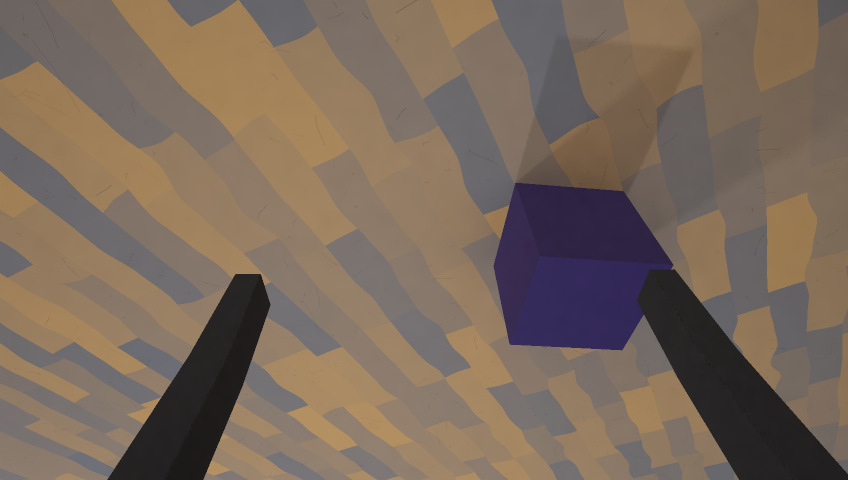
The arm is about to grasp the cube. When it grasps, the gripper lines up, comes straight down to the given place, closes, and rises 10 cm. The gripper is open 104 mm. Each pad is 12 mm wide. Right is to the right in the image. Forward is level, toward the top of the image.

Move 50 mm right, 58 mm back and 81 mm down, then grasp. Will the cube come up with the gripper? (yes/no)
yes

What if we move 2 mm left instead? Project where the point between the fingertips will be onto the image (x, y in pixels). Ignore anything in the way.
[448, 288]

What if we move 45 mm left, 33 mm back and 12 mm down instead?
[317, 333]

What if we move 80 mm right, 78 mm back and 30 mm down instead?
[623, 363]

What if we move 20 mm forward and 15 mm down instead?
[454, 197]

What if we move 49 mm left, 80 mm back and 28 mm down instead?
[331, 373]

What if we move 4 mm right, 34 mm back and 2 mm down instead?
[461, 357]

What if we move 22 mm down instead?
[450, 238]

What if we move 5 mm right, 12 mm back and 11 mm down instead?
[467, 291]
